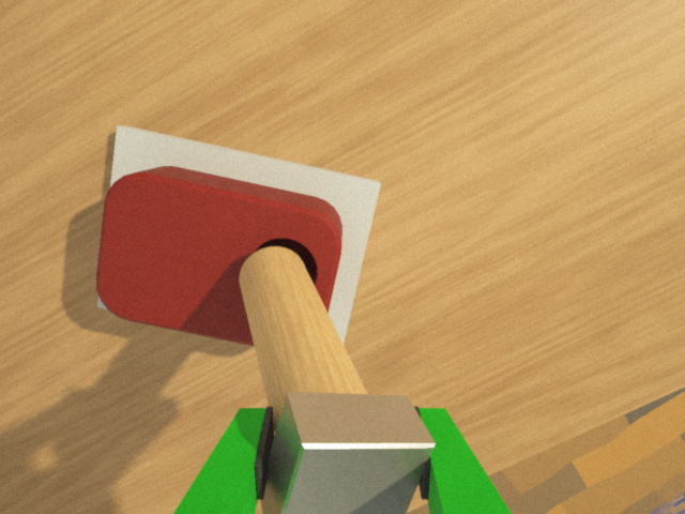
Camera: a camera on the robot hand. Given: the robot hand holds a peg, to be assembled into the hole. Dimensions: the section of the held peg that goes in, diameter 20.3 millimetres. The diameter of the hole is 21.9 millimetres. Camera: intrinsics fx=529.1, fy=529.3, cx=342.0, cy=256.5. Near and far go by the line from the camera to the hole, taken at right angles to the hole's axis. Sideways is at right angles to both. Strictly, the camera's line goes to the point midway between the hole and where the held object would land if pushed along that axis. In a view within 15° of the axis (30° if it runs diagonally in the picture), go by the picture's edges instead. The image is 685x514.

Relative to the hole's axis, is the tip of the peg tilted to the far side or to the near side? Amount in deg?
4° to the near side

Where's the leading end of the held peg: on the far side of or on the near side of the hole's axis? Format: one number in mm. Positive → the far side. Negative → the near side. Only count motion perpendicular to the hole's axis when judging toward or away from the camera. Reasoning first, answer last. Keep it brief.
Tip at x=272, y=276, hole at x=282, y=272
Gap along the axis ≈ 5.0 mm
Pushed straight in, it lands at x=274, y=272
Its miss has a component of 3.5 px to the far side
Scale that way ≈ 3.05 px/mm
Offset = 3.5 / 3.05 = 1.1 mm
So: 1.1

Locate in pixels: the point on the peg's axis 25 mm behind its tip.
x=288, y=320

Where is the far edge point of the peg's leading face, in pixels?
x=259, y=304

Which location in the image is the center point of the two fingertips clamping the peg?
x=342, y=421

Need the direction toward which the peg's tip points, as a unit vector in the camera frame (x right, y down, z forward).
[-0.28, -0.42, 0.86]

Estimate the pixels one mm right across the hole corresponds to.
3.2

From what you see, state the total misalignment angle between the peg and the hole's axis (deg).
20
